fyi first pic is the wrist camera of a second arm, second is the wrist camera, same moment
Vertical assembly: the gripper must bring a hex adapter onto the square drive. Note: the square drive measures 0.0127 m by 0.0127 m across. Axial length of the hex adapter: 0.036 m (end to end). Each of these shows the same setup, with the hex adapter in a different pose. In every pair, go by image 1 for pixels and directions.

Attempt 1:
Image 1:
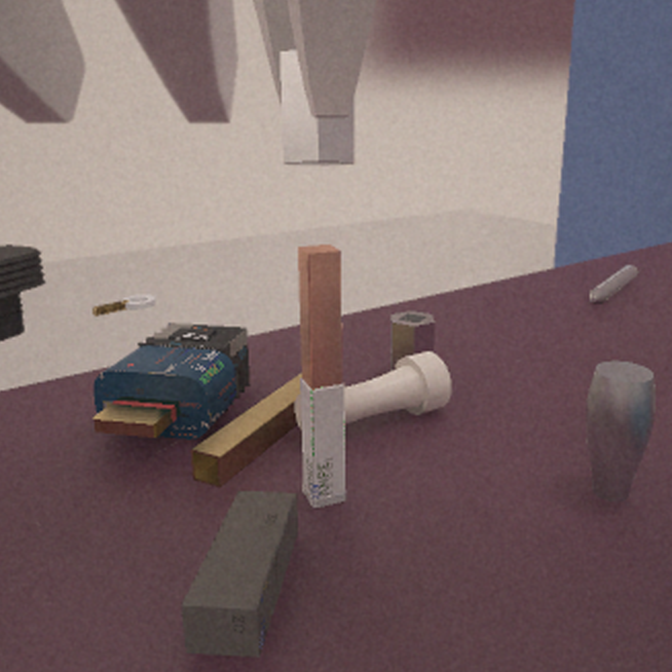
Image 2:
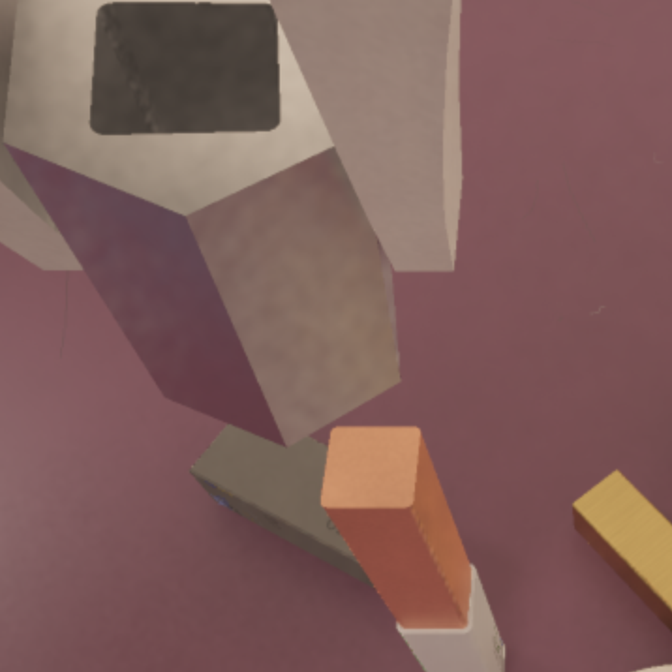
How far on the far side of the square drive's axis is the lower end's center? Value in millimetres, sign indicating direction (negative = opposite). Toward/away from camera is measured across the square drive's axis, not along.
-2.1
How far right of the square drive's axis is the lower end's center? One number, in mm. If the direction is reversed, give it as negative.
1.0
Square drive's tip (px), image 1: (318,248)

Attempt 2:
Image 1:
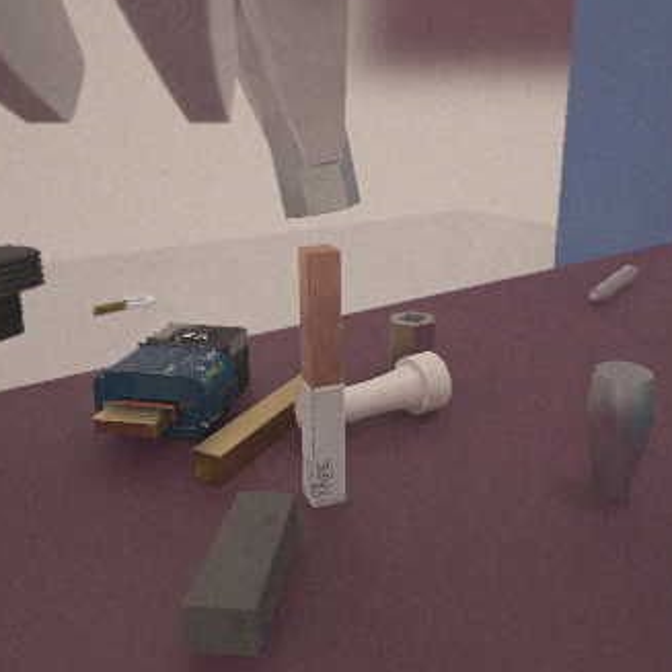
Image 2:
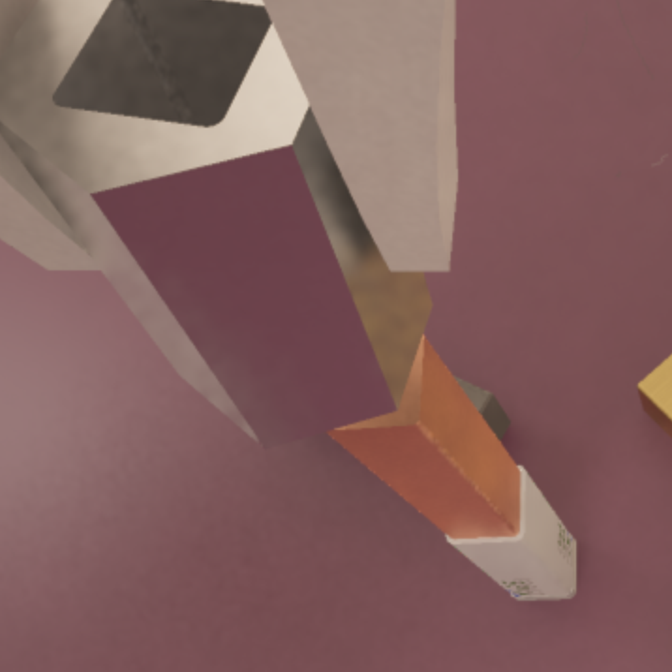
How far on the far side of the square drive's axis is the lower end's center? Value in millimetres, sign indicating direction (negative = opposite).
-0.8
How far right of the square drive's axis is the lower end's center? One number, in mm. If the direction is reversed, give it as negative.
2.1
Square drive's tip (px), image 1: (318,248)

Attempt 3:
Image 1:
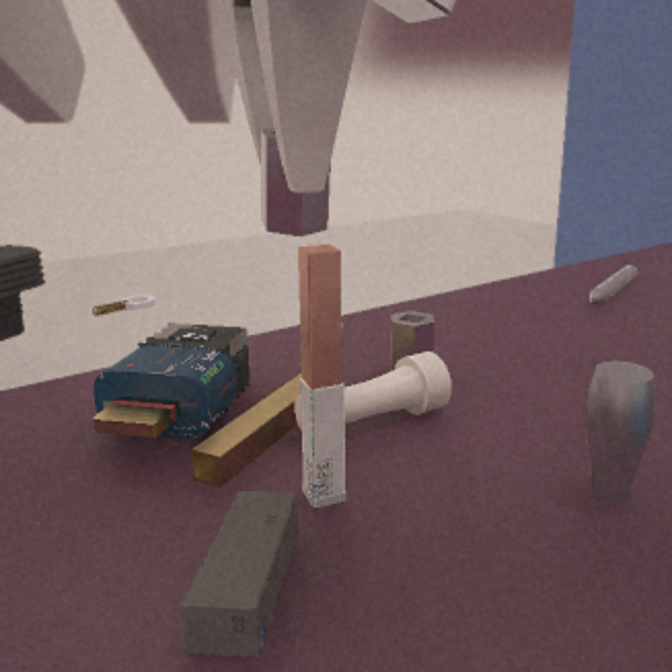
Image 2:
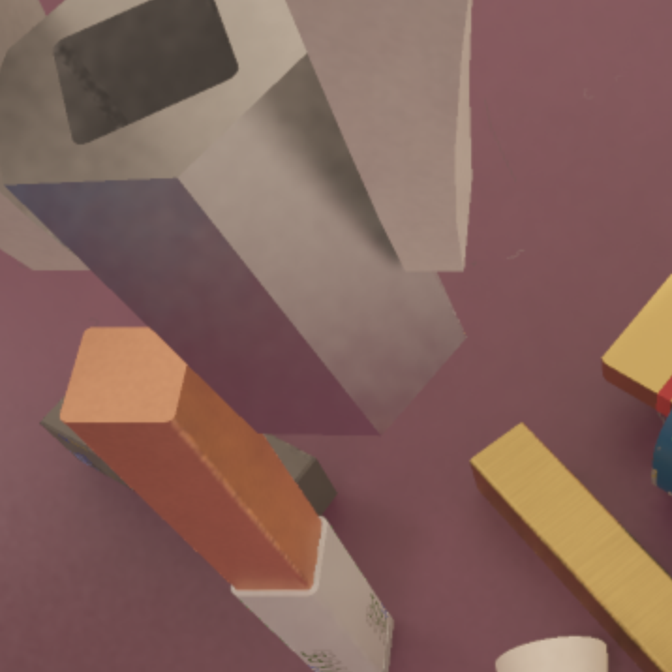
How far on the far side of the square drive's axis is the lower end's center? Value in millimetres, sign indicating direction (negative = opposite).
24.0
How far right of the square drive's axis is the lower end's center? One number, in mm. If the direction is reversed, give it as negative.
-9.1
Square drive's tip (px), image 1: (318,248)
